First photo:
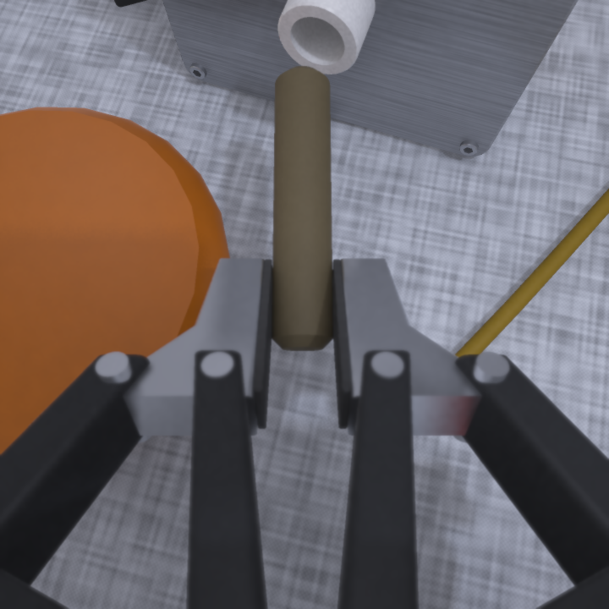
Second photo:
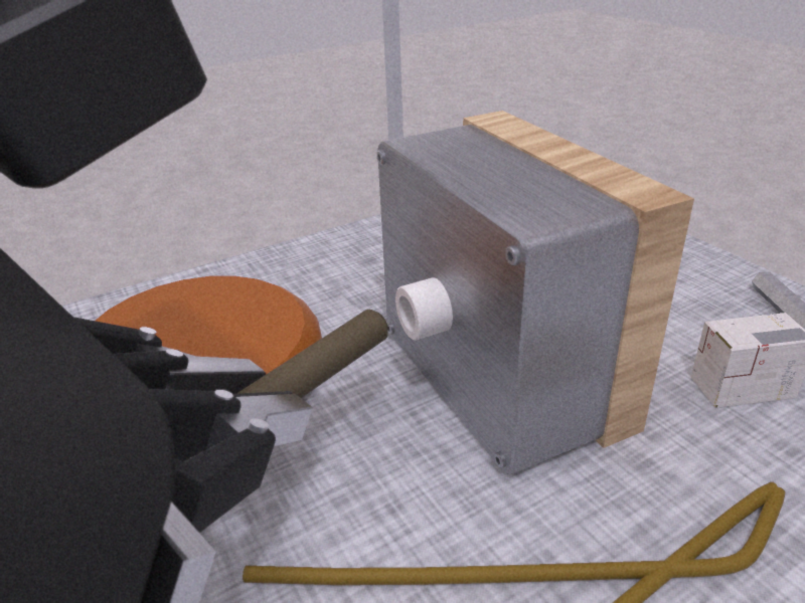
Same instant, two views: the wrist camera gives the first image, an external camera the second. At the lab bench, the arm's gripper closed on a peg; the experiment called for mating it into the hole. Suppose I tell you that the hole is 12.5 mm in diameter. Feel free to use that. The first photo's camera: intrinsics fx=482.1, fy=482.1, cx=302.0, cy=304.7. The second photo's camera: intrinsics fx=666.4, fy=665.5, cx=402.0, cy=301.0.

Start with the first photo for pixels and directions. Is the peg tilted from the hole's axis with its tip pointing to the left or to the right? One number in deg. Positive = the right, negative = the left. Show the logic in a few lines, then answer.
Tip at (302, 78)
50 mm back along its center line: (302, 309)
If it were straight, that would be at (213, 290)
The difference has a component of 90.0 px to the right
At about 5.3 px/mm, that's 90.0 / 5.3 = 17.0 mm
Its back end leans asin(17.0 / 50) = 20° that way, so its tip points to the left
So: -20
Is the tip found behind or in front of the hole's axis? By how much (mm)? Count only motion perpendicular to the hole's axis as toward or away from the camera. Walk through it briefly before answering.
The first photo: tip at (302, 78), hole at (317, 42)
The second photo: tip at (379, 321), hole at (406, 313)
Let g be the gap along the axis, d the offset away from the first photo's camera, and s the offset to the right in the first photo
s ≈ 0.1 mm
In the first photo it looks 7.3 mm out along the axis: 0.74 g + 0.67 d = 7.3
In the second photo it looks 0.0 mm across the axis (down is positive): 0.6 d + 0.8 s = 0.0
Solving: g = 10.0 mm, d = -0.1 mm
So: in front, 0.1 mm
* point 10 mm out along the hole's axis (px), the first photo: (302, 78)
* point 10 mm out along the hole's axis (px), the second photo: (379, 321)
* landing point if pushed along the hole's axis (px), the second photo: (407, 313)
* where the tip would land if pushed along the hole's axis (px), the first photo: (317, 42)
